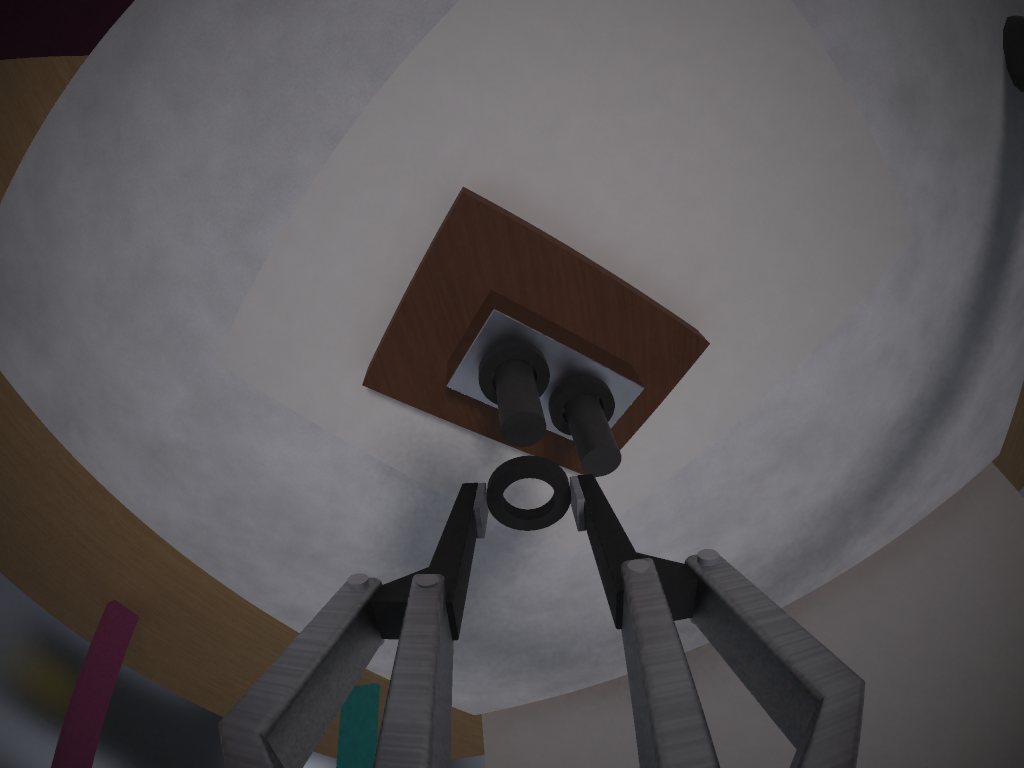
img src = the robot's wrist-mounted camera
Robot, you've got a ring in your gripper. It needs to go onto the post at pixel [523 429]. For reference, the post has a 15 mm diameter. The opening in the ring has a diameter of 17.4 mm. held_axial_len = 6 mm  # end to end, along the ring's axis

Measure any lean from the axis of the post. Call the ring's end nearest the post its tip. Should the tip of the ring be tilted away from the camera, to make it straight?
No

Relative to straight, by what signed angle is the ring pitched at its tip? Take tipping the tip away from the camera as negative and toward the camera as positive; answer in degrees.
-9°

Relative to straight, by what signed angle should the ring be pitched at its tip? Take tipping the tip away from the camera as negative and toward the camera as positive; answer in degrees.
+9°

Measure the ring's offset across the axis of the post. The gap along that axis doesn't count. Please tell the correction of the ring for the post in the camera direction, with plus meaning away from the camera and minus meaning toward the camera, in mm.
-16.7 mm

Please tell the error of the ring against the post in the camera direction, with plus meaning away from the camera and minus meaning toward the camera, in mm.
+16.7 mm

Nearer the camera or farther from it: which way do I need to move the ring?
Nearer the camera.

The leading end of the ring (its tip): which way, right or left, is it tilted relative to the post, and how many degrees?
Right, 3°

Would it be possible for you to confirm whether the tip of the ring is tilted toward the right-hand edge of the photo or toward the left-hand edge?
It is tilted toward the right-hand edge.

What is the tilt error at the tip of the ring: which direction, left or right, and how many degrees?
Right, 3°
